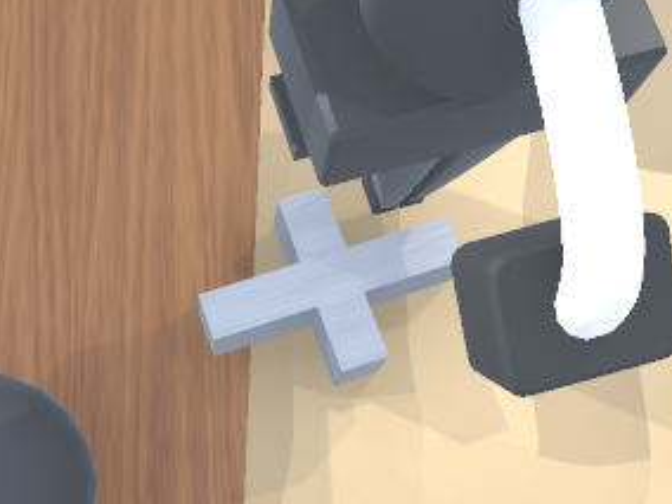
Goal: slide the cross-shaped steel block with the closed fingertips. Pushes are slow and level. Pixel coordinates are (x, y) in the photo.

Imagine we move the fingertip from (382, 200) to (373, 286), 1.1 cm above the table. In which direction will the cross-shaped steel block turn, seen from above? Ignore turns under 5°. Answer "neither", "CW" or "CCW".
CW
